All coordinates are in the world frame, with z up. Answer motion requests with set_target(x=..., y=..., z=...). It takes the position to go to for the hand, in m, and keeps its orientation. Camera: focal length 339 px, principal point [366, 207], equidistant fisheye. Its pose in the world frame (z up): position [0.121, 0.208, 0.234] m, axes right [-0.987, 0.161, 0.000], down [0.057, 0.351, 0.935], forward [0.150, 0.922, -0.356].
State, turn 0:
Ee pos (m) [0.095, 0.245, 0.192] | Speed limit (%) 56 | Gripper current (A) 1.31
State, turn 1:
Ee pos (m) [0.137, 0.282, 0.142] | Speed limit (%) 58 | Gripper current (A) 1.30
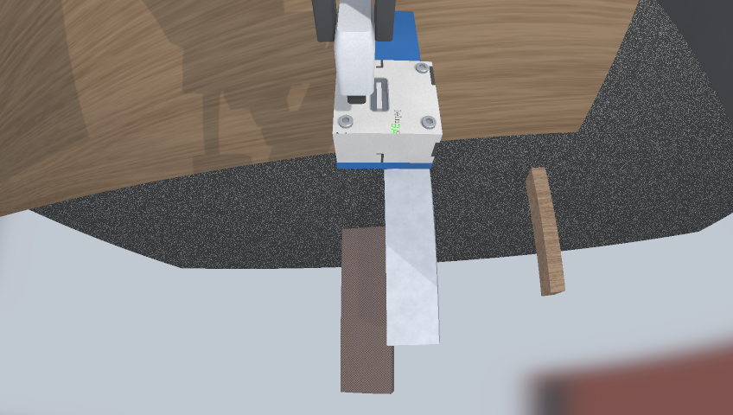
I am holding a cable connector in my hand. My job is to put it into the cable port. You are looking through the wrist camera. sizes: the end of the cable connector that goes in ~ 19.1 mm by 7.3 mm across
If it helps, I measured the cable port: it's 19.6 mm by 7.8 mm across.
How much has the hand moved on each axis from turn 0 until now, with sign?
[0.042, 0.037, -0.050]
